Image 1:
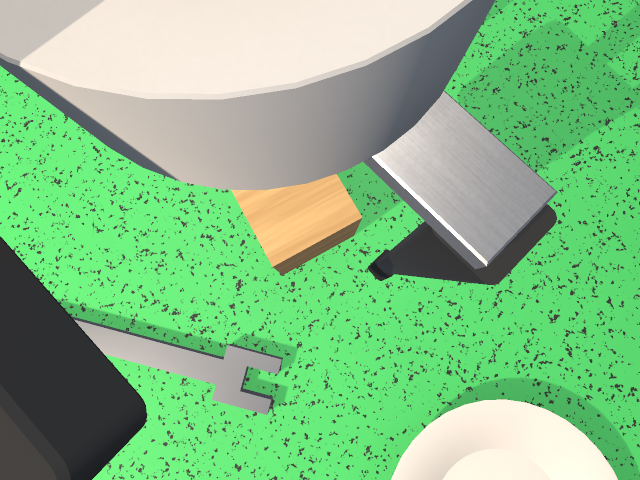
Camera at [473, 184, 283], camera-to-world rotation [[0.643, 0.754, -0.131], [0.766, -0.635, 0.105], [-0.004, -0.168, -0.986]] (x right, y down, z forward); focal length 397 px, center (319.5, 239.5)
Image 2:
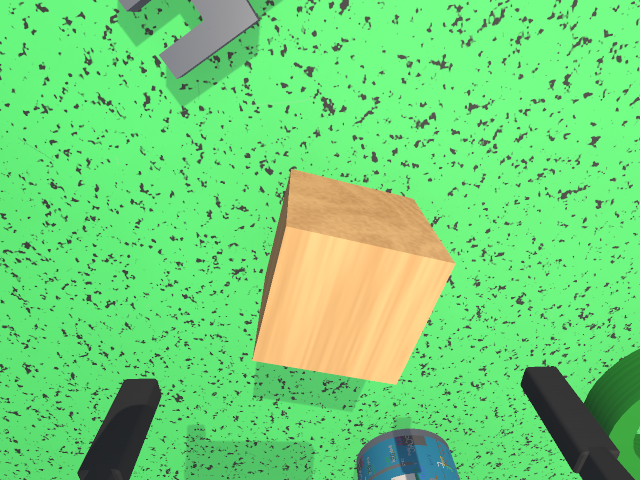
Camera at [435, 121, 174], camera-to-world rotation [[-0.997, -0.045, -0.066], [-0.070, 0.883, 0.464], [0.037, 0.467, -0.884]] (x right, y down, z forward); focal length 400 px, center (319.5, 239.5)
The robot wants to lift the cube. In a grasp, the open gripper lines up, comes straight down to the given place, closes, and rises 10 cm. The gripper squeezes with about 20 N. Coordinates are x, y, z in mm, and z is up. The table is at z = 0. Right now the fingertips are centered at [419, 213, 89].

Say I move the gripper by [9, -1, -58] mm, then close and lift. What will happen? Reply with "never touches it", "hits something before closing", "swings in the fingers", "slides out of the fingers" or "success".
success

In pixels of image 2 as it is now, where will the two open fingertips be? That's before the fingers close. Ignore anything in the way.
[181, 274] and [436, 268]
